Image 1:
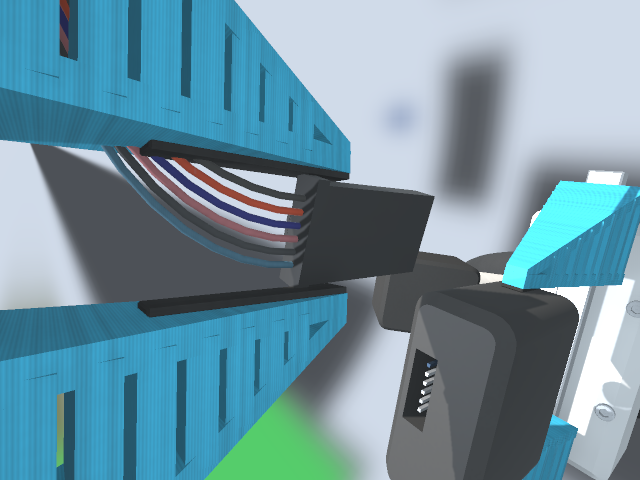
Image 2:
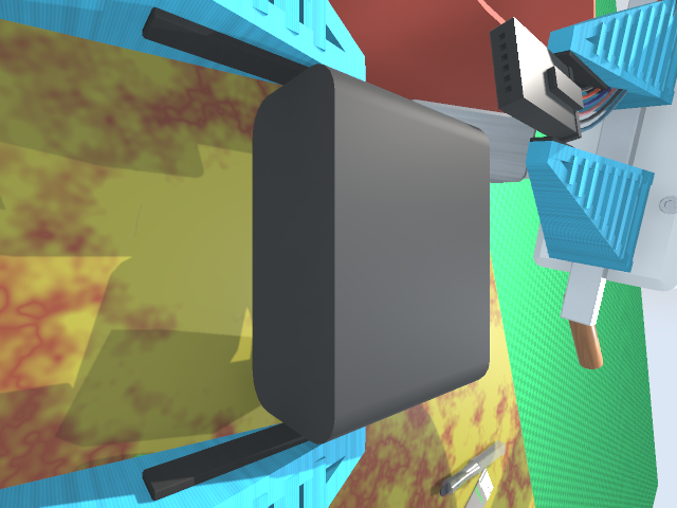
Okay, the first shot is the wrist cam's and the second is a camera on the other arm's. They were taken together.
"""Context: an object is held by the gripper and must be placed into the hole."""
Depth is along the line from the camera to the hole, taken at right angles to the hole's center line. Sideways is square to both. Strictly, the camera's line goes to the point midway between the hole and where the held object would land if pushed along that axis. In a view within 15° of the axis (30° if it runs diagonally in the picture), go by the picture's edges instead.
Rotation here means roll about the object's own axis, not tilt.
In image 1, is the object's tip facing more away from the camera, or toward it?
away
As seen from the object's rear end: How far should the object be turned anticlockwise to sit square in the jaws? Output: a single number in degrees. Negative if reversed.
18
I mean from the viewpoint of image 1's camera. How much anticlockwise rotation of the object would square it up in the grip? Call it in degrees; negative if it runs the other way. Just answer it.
18
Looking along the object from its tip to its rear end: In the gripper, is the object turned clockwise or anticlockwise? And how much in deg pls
anticlockwise, 18°
